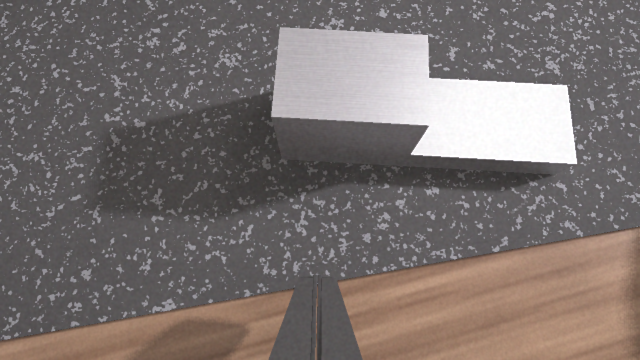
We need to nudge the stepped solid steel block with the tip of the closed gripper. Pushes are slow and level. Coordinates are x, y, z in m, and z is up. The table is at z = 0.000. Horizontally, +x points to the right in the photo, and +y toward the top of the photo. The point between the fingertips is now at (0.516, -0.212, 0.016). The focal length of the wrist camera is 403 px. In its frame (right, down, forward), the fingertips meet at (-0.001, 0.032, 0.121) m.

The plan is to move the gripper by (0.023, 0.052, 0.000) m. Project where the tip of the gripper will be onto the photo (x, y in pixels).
(385, 128)

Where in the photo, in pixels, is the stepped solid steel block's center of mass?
(390, 110)

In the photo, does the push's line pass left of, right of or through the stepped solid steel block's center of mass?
Through it

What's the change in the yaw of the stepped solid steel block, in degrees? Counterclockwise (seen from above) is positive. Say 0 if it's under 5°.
0

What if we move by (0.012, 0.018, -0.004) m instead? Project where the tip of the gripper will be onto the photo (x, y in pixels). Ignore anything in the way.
(354, 230)

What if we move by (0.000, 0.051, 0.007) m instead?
(317, 120)

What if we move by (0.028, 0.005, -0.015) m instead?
(399, 273)

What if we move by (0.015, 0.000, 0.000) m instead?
(367, 286)
